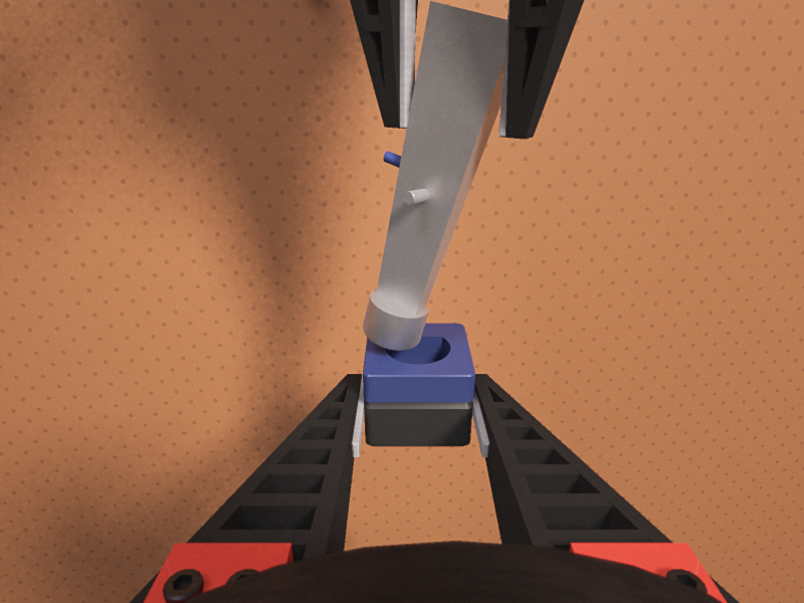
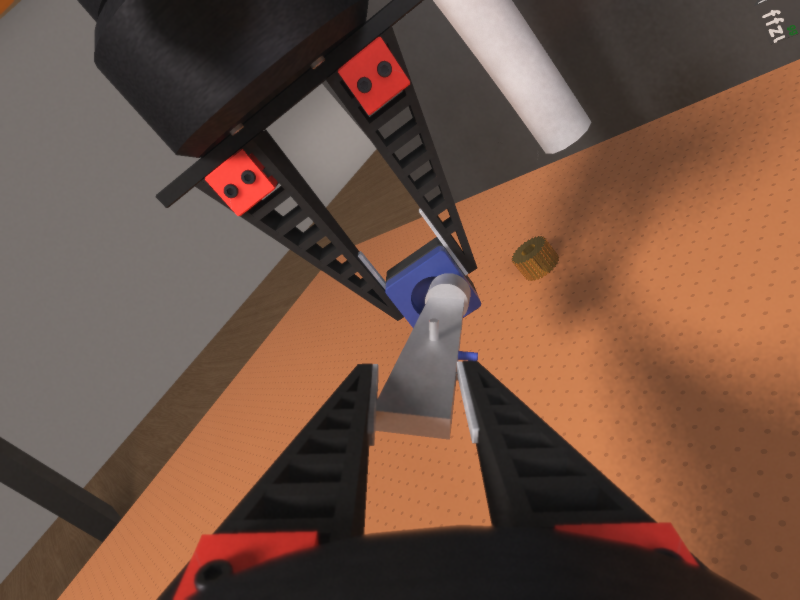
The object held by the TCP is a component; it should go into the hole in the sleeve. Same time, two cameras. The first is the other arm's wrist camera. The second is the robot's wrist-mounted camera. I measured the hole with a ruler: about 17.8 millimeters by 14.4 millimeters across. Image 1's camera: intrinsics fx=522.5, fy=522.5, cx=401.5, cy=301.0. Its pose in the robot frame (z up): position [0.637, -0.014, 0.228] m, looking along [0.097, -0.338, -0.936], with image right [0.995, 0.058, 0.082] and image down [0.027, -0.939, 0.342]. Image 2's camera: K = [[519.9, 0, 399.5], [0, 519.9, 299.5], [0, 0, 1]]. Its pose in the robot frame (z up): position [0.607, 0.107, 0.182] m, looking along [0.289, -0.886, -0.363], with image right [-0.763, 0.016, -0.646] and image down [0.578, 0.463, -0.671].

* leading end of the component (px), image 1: [391, 334]
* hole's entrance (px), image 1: [417, 346]
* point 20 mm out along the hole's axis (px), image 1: [418, 278]
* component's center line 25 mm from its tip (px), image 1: [414, 249]
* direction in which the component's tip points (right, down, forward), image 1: [-0.24, 0.86, 0.45]
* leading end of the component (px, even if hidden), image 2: [450, 291]
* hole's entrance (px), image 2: [433, 298]
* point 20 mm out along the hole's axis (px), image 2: [437, 318]
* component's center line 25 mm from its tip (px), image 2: [440, 323]
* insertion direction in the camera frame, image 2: [-0.01, -0.36, 0.93]
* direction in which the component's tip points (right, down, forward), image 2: [0.21, -0.45, 0.87]
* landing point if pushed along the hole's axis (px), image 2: [449, 287]
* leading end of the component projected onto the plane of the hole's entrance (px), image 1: [391, 346]
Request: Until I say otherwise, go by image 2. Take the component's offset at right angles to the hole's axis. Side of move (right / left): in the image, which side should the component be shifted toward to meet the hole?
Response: Left
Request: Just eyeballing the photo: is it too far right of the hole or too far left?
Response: It's too far right.
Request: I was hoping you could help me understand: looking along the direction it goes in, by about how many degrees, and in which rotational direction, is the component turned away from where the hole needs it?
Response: 34° clockwise
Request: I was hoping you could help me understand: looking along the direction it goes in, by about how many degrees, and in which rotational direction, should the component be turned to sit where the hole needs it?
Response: 34° counterclockwise
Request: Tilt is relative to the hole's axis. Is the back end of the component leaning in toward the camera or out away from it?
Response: away
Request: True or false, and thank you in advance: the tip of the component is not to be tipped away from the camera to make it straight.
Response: False
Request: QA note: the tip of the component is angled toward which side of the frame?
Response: Right
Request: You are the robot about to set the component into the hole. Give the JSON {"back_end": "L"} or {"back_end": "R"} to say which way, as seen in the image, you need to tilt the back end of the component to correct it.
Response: {"back_end": "R"}
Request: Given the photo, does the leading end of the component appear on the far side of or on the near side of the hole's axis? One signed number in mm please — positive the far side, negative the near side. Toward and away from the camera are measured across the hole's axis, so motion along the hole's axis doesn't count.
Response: -2.6
